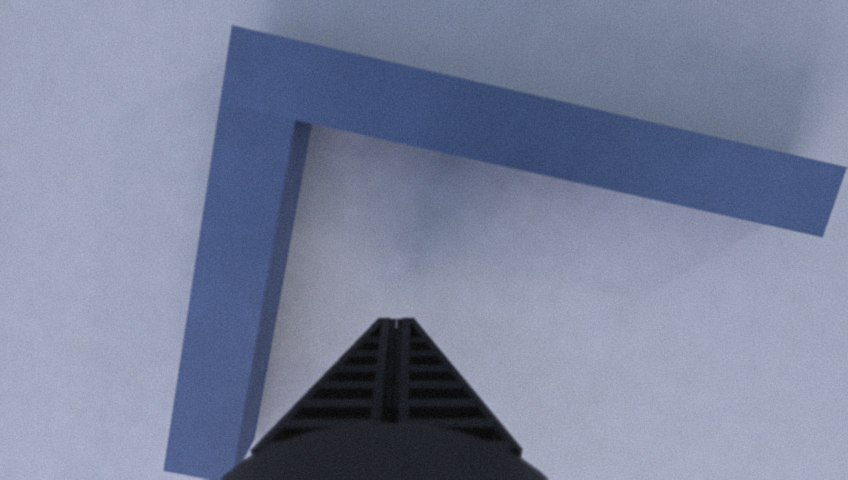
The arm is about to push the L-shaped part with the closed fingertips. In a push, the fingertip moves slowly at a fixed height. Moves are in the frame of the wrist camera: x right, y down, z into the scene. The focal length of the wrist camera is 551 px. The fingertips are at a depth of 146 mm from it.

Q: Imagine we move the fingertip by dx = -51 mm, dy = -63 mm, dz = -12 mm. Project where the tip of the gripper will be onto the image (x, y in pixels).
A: (183, 89)

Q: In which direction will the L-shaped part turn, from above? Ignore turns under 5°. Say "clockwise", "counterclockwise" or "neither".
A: clockwise
